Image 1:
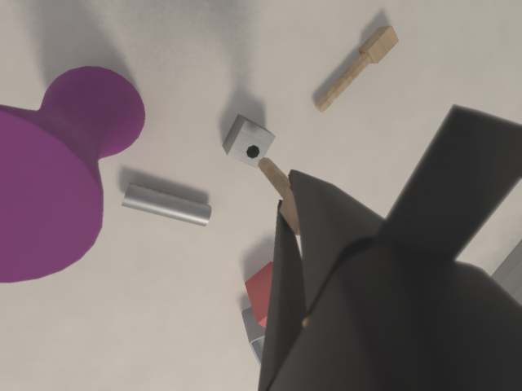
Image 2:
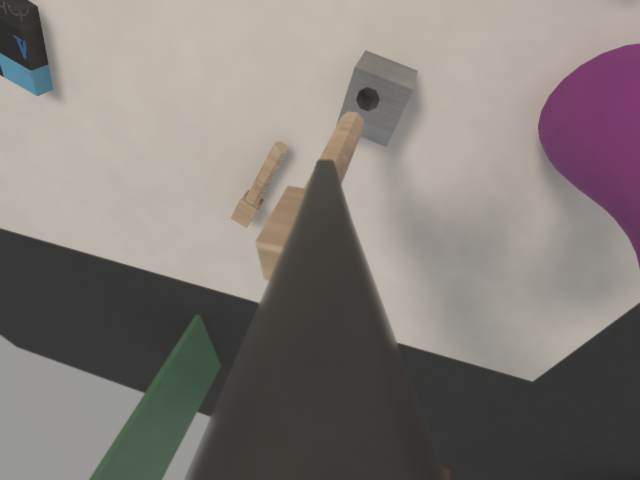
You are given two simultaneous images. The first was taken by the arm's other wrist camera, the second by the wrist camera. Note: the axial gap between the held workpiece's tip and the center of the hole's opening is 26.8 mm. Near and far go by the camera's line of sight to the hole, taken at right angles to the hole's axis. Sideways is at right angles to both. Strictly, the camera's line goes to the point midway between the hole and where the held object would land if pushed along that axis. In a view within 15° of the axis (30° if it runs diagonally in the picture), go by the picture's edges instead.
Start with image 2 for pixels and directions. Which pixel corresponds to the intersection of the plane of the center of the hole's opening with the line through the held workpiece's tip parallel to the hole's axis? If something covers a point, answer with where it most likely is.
[364, 99]
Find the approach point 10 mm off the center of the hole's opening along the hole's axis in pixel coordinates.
[363, 107]
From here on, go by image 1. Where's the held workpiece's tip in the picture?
[264, 163]
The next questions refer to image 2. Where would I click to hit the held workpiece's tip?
[352, 122]
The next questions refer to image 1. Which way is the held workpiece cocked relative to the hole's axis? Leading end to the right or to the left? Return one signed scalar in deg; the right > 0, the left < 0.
+0.2
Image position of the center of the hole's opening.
[253, 151]
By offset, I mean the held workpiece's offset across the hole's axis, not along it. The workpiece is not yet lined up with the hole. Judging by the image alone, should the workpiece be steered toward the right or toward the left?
Toward the left
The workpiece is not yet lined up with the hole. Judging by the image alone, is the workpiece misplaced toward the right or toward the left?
Toward the right
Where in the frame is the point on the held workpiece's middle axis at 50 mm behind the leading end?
[289, 192]
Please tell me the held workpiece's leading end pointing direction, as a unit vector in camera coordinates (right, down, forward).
[-0.28, -0.44, 0.85]
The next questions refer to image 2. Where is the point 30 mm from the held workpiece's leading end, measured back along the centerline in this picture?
[335, 159]
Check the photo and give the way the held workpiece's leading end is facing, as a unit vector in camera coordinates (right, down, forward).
[0.27, -0.70, 0.66]
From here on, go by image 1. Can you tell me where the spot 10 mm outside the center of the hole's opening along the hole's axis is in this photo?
[256, 155]
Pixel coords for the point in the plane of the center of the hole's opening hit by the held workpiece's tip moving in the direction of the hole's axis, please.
[255, 152]
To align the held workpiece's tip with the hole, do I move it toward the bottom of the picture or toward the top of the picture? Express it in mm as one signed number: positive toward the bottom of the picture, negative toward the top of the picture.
-0.5
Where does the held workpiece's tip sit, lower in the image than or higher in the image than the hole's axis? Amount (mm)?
lower, 0.5 mm
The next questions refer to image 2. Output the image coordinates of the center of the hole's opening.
[367, 99]
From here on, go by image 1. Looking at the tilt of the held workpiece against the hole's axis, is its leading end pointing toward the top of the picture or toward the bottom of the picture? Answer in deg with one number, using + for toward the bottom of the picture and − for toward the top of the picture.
+1.2
